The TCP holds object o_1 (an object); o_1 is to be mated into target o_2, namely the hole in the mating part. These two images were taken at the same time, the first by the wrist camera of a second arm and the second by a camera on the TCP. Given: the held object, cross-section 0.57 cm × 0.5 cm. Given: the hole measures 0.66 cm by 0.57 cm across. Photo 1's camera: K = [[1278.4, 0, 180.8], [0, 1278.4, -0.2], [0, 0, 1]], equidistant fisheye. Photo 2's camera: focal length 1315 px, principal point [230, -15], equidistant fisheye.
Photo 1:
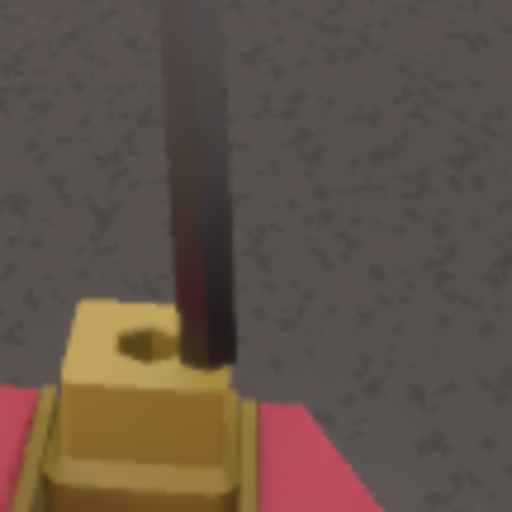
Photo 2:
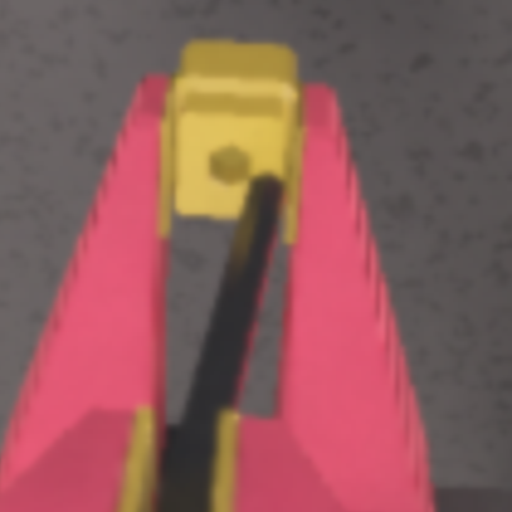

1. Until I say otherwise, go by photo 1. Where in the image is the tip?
[208, 358]
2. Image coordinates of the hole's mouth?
[149, 343]
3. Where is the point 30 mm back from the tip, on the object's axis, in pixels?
[192, 27]
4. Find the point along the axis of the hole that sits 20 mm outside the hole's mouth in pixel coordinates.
[157, 135]
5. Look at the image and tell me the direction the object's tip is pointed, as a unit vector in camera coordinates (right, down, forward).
[0.05, 0.97, 0.24]
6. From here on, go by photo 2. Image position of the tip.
[267, 188]
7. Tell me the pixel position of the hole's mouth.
[230, 167]
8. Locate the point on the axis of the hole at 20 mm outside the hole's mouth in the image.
[223, 236]
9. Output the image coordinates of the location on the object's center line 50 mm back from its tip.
[215, 394]
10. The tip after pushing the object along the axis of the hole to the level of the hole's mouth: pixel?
[267, 187]
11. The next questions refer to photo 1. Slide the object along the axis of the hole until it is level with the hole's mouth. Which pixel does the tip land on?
[208, 362]
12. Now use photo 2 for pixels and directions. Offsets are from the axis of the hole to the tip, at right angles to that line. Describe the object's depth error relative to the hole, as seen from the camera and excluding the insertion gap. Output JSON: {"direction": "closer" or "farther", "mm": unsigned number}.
{"direction": "farther", "mm": 2.7}
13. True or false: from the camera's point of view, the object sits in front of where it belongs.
False
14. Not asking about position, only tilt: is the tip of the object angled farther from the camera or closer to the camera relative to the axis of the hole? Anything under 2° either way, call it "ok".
ok
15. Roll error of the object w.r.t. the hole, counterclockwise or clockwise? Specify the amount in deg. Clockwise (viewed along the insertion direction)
Can't tell exactly from this view: somewhere between 7° clockwise and 23° counterclockwise. A closer look or another angle would help.
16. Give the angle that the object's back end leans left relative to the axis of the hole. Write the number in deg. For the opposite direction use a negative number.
5
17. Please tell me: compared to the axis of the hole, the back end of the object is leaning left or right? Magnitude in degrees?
left, 5°
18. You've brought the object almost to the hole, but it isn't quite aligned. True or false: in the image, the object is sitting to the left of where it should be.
False
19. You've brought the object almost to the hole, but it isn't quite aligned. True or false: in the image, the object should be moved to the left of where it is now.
True
